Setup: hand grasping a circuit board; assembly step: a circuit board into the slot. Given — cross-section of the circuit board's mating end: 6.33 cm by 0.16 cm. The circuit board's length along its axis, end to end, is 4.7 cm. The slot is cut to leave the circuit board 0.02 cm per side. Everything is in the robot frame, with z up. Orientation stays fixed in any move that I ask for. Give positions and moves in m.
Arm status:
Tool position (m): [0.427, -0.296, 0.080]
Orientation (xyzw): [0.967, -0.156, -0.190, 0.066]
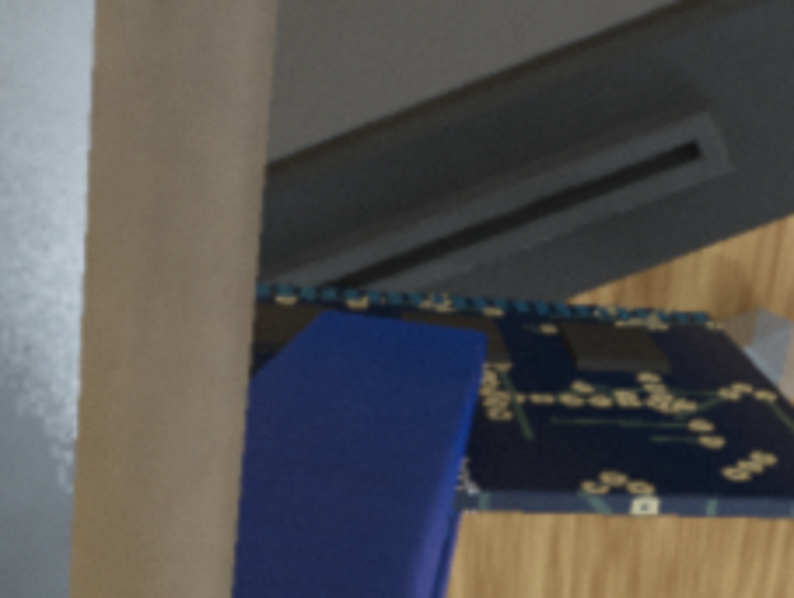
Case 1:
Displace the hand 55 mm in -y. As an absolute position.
[0.427, -0.351, 0.080]

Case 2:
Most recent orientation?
[0.967, -0.156, -0.190, 0.066]
